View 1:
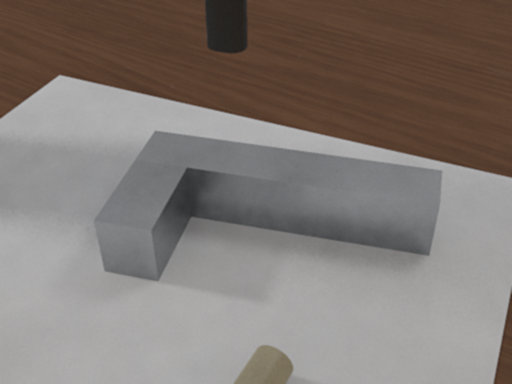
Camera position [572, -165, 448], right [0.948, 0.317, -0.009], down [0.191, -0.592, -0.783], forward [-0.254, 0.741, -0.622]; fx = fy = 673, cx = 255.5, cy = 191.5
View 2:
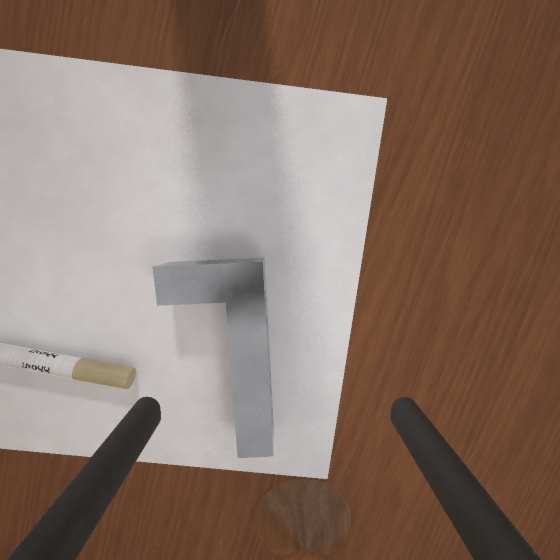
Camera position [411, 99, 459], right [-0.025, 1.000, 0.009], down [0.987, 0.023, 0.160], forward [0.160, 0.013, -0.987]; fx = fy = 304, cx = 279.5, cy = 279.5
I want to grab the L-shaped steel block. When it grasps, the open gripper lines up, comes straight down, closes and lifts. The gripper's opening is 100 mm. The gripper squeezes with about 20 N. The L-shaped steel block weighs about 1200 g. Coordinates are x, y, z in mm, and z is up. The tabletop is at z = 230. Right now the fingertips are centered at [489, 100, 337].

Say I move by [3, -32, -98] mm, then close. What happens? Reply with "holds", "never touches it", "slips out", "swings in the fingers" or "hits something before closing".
holds
